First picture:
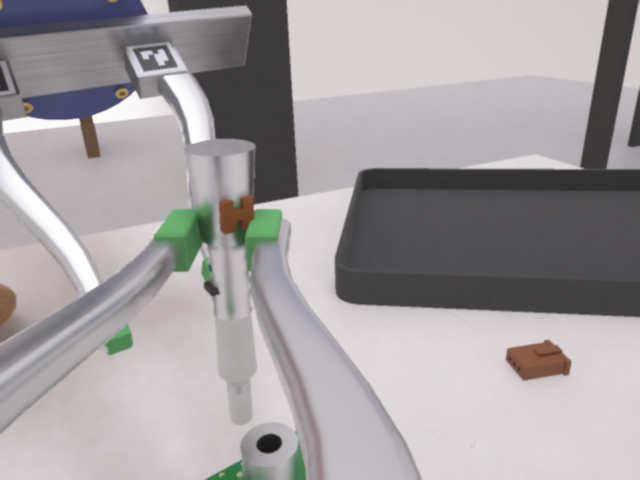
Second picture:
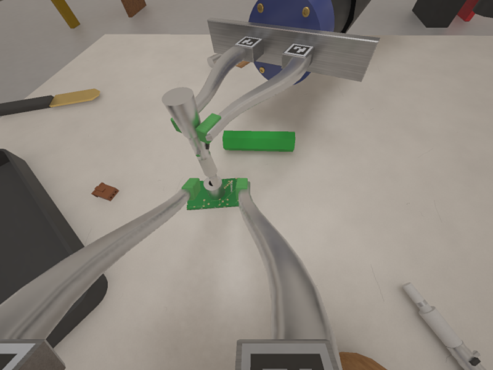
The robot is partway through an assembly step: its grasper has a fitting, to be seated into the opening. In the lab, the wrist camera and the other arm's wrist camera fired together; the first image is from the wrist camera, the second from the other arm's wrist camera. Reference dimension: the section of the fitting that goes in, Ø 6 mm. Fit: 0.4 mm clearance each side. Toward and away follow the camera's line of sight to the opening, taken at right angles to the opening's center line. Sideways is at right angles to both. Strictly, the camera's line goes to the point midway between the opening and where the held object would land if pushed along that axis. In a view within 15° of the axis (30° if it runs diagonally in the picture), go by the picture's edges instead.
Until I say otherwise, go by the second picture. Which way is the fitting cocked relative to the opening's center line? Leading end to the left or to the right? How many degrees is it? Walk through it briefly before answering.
Leading end at (215, 183)
50 mm back along its center line: (193, 132)
If it were straight, that would be at (196, 133)
The difference has a component of 2.3 px to the left
At about 1.87 px/mm, that's 2.3 / 1.87 = 1.2 mm
Its back end leans asin(1.2 / 50) = 1° that way, so its leading end points to the right
=> 1° right

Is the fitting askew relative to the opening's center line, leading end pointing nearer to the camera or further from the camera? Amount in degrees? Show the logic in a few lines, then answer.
If it were straight, the fitting would be seen about 35° from end-on
It's seen about 37° from end-on
Its back end leans 37 - 35 = 2° further from the camera, so its leading end points nearer to the camera
=> 2° nearer

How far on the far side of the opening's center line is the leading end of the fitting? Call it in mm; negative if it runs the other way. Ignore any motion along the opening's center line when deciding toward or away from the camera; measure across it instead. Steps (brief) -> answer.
The second picture: leading end at (215, 183), opening at (212, 182)
The first picture: leading end at (241, 417), opening at (269, 443)
Let g be the gap along the axis, d the offset away from the second picture's camera, and s the offset to the right in the second picture
s ≈ 2.1 mm
In the second picture it looks -1.4 mm out along the axis: 0.58 g + 0.81 d - 0.01 s = -1.4
In the first picture it looks 7.4 mm out along the axis: 0.7 g - 0.5 d - 0.5 s = 7.4
Solving: g = 7.2 mm, d = -6.8 mm
=> -6.8

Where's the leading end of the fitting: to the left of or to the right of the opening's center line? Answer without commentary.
Right
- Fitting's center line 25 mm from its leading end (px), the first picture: (234, 336)
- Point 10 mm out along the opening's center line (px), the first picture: (266, 413)
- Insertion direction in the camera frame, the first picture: [0.04, 0.91, 0.41]
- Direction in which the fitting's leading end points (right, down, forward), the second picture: [0.08, 0.53, 0.85]
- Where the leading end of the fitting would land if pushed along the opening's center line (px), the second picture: (217, 188)
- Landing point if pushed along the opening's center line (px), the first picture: (244, 437)

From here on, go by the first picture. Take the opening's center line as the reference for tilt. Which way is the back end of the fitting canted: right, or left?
It's canted right.

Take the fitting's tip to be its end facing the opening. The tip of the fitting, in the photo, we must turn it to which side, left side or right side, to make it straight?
right
